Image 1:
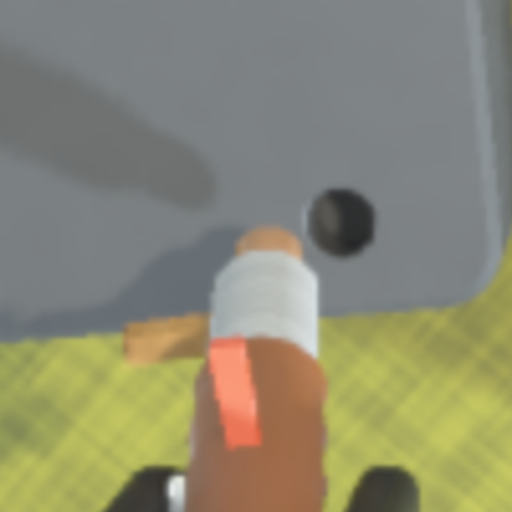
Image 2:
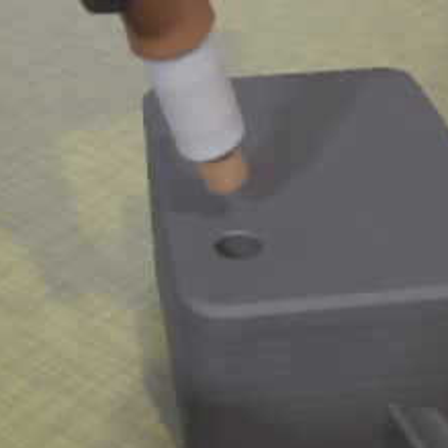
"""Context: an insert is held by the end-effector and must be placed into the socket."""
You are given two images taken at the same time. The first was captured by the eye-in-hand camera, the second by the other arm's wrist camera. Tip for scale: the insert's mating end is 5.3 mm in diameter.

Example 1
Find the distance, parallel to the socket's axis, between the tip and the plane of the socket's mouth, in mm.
6.2 mm
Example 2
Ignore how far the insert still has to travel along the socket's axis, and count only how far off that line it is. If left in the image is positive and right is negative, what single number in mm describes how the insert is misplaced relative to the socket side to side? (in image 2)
+1.5 mm
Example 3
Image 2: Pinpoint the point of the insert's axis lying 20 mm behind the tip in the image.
(170, 24)
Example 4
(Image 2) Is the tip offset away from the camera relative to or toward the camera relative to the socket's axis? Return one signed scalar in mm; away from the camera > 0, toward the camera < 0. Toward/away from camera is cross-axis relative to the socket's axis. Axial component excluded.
4.6
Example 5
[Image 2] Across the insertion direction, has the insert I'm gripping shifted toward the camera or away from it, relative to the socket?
It has shifted away from the camera.
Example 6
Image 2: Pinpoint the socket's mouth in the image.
(238, 244)
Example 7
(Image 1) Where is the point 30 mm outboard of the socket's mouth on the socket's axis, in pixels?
(263, 318)
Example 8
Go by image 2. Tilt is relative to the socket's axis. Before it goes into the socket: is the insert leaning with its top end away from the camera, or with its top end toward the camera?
toward
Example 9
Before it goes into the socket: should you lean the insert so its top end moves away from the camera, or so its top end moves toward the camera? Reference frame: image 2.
away
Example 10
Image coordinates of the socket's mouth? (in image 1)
(339, 223)
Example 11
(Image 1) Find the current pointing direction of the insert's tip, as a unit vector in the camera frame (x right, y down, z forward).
[-0.16, -0.43, 0.89]
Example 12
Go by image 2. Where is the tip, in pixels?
(226, 178)
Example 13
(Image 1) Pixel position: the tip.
(268, 253)
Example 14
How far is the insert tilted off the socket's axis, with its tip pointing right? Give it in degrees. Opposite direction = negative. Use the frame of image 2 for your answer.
17
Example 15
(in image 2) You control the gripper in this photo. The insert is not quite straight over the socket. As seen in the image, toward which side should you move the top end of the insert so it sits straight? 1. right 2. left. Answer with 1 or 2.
1
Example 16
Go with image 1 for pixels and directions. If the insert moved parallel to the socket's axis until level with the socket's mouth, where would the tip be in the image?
(284, 236)
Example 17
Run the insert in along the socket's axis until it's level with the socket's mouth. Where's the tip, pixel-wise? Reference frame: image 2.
(226, 225)
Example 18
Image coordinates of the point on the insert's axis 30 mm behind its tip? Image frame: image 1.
(255, 482)
